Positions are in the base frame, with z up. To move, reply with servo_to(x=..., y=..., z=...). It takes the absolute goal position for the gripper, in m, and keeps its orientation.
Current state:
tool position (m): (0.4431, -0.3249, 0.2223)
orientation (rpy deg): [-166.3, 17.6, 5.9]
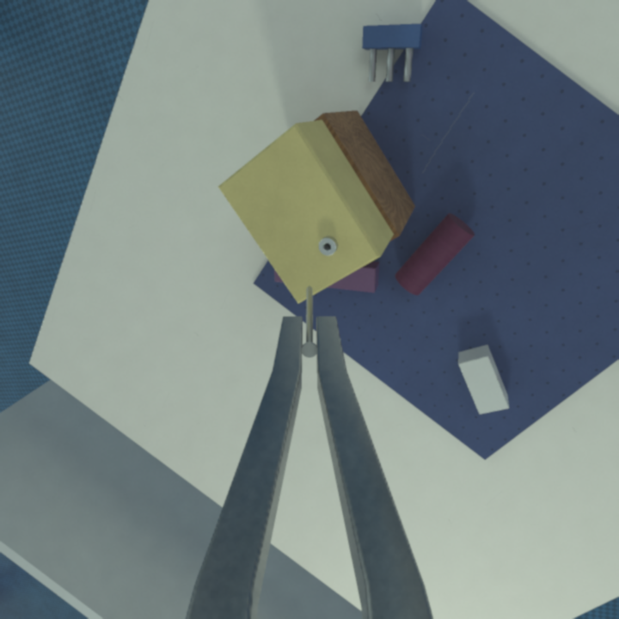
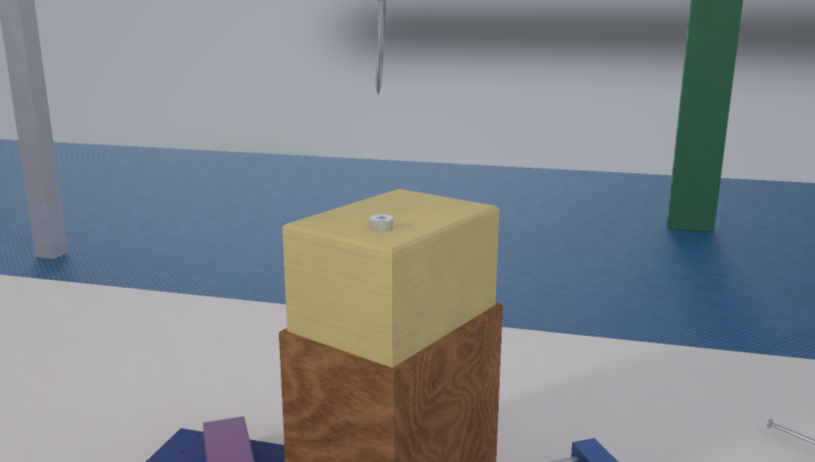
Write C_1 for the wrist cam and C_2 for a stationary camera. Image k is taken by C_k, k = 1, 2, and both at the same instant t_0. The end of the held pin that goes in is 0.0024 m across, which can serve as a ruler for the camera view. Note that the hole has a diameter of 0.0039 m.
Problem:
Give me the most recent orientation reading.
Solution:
[-166.3, 17.6, 5.9]
